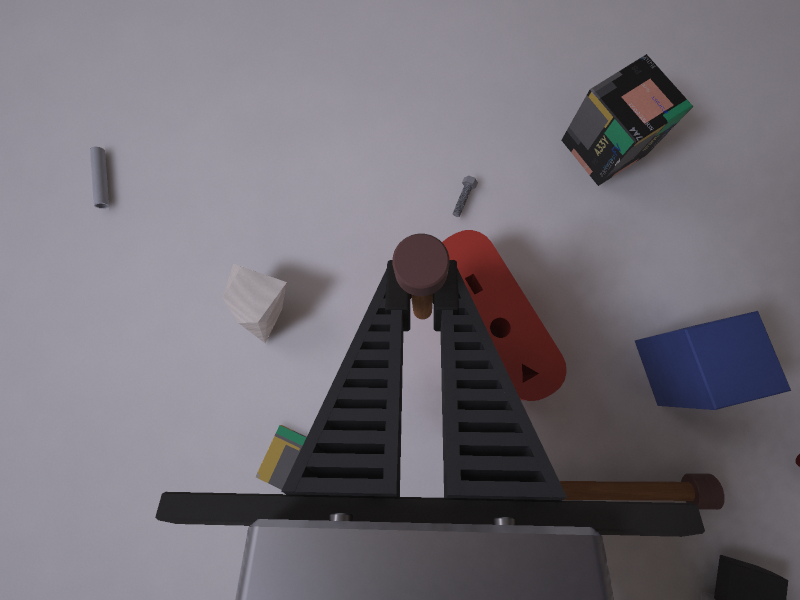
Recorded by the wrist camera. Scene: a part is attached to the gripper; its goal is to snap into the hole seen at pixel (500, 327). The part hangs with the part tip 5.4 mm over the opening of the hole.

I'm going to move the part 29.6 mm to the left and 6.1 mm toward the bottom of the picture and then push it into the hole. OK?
No. That move goes the wrong way. Move the part 29.6 mm to the right and 6.1 mm toward the bottom of the picture. Then slide it straight in.
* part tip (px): (422, 310)
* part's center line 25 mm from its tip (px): (422, 296)
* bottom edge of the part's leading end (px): (422, 319)
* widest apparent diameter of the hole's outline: 21 px
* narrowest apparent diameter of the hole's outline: 20 px
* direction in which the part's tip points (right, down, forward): [0.06, 0.20, 0.98]
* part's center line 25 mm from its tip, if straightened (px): (422, 296)
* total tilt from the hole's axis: 1 degree
